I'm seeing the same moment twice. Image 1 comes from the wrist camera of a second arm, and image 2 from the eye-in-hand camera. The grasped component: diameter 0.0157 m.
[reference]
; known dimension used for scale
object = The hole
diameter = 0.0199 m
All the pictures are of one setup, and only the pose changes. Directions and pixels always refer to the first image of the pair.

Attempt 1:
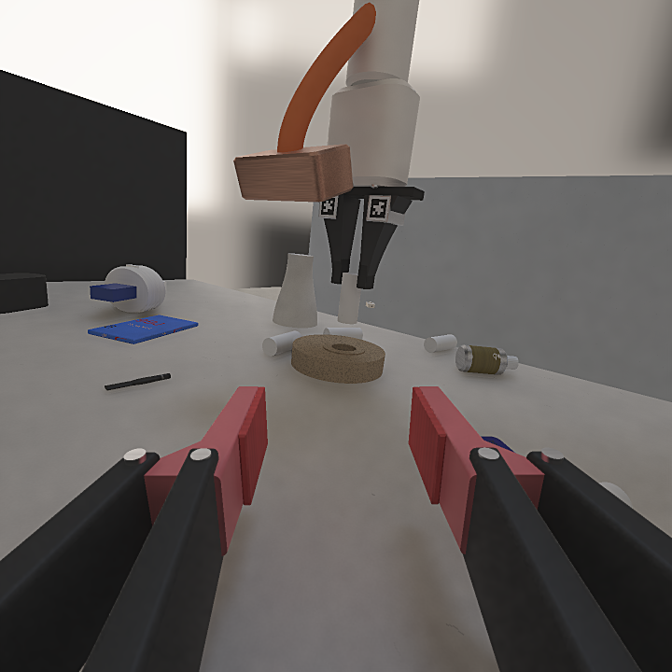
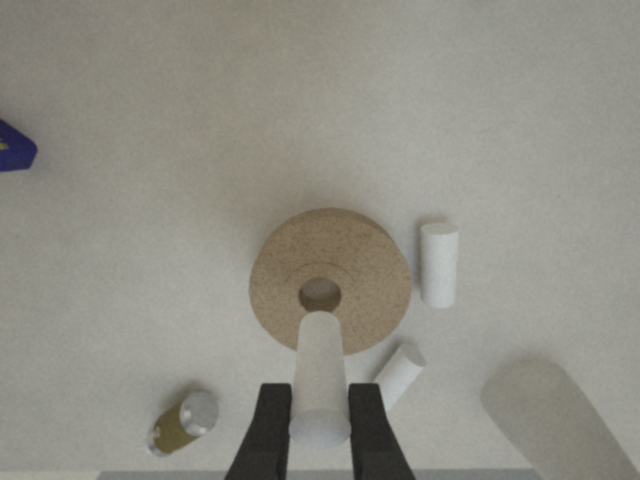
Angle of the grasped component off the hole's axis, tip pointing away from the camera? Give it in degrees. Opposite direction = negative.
0

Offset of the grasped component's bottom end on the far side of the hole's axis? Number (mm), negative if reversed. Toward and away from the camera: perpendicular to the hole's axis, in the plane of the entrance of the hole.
0.0

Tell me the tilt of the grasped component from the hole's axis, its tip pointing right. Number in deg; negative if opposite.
0

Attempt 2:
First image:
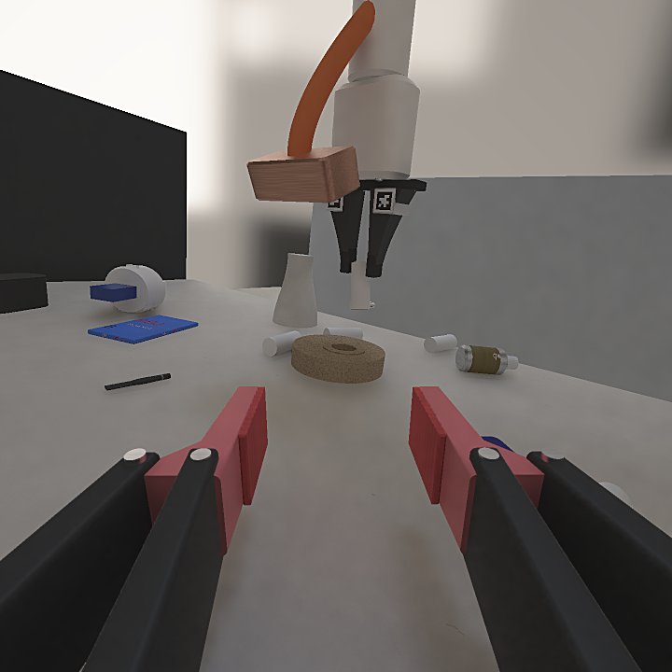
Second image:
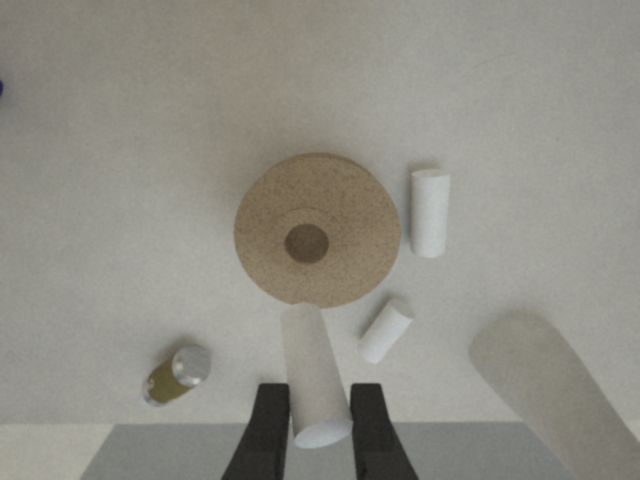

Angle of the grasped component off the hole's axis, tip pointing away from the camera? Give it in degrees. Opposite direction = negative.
-14

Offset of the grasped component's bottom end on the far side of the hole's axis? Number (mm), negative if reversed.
12.1

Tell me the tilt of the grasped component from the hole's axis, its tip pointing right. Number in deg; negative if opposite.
6

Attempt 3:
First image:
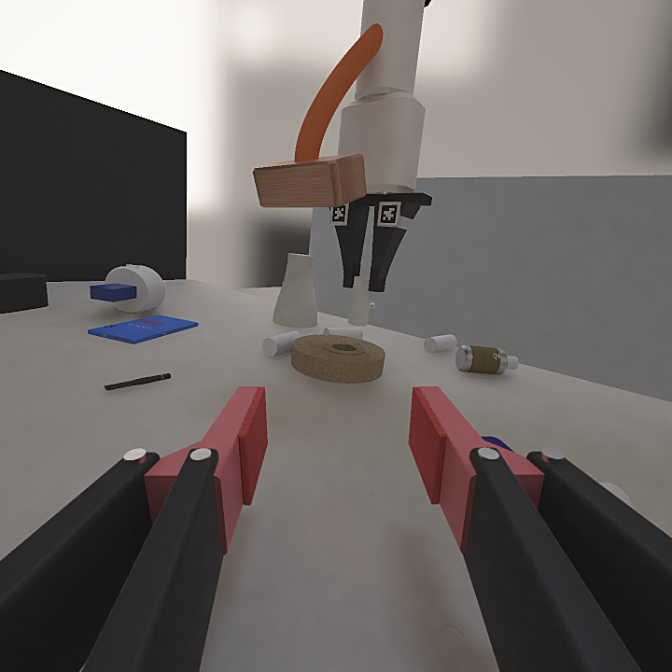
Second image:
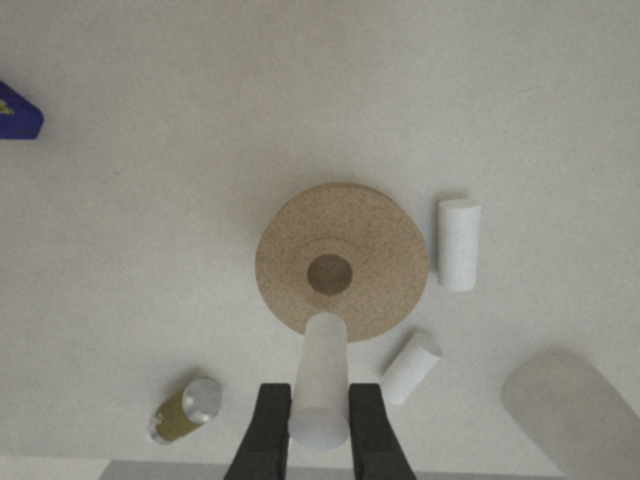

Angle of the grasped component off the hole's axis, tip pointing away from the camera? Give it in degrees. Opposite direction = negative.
2

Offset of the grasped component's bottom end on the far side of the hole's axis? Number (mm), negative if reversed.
10.9

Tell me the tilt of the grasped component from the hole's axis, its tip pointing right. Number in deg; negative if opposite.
-1

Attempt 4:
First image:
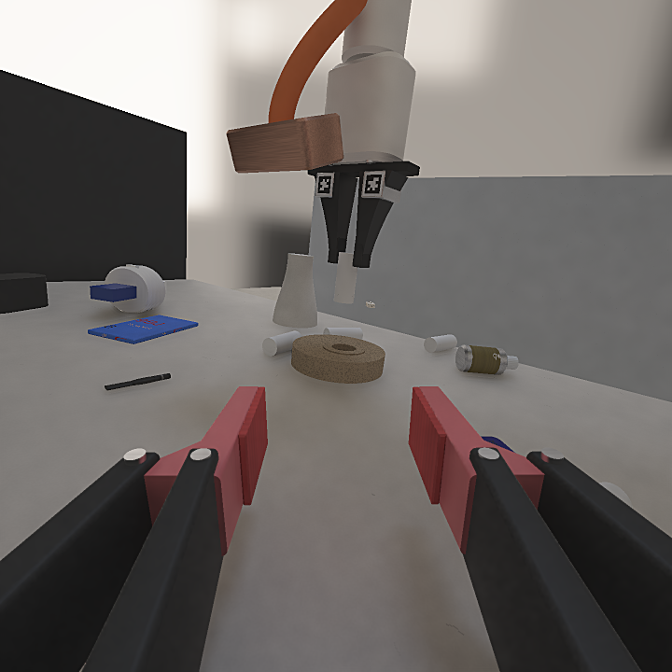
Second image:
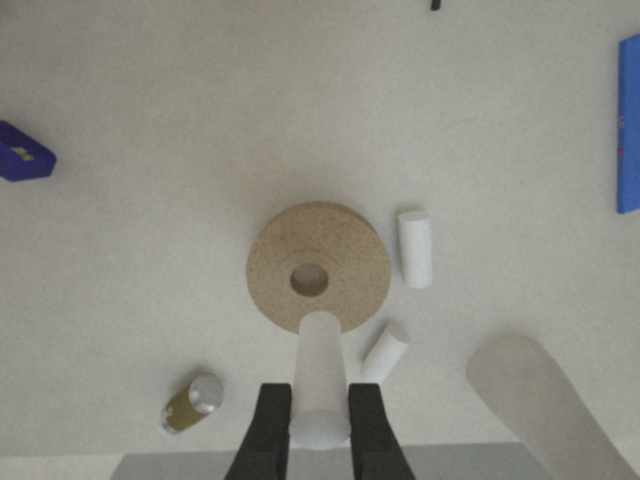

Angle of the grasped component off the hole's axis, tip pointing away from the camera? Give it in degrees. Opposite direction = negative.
0

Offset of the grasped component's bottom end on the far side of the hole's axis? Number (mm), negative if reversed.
2.8

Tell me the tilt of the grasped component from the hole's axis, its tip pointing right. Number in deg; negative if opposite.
0
